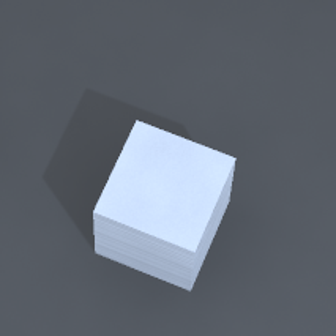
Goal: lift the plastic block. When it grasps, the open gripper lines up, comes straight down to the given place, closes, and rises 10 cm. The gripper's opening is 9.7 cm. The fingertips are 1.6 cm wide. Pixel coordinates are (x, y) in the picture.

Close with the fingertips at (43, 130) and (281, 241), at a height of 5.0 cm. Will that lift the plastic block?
No.
